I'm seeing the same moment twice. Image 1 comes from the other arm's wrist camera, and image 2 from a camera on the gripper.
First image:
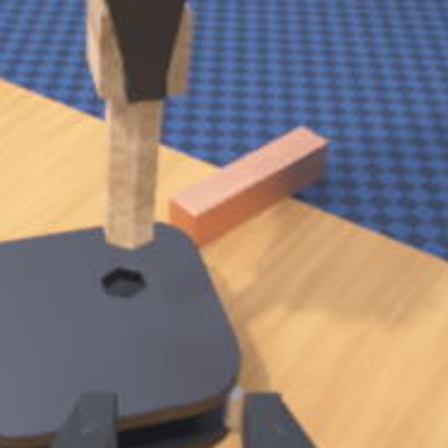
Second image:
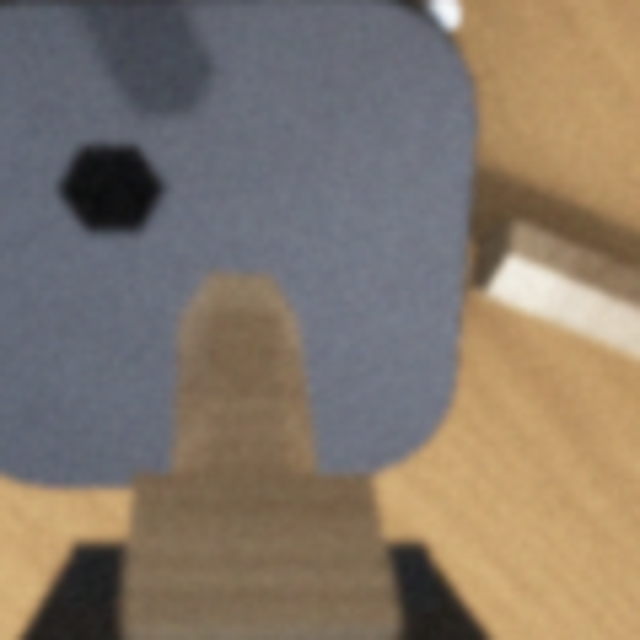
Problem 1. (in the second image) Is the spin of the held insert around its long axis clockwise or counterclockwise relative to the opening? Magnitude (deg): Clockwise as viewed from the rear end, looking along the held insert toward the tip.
clockwise, 3°
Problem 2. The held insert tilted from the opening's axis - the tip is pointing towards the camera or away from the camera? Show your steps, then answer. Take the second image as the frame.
Tip at (239, 320)
50 mm back along its center line: (249, 569)
If it were straight, that would be at (252, 599)
The difference has a component of 28.7 px towards the camera
At about 8.33 px/mm, that's 28.7 / 8.33 = 3.4 mm
Its rear end leans asin(3.4 / 50) = 4° that way, so its tip points away from the camera
Final answer: away
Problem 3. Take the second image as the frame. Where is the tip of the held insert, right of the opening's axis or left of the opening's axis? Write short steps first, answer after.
Tip at (239, 320), opening at (111, 190)
Gap along the axis ≈ 36.1 mm
Pushed straight in, it lands at (232, 194)
Its miss has a component of 121.2 px right
Scale that way ≈ 6.82 px/mm
Offset = 121.2 / 6.82 = 17.8 mm
Final answer: right
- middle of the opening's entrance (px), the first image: (123, 282)
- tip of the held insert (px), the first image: (128, 232)
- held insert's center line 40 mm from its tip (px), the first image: (133, 109)
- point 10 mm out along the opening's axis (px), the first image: (122, 259)
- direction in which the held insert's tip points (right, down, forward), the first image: [-0.08, 0.75, 0.65]
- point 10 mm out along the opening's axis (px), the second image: (107, 220)
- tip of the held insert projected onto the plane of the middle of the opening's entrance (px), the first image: (131, 320)
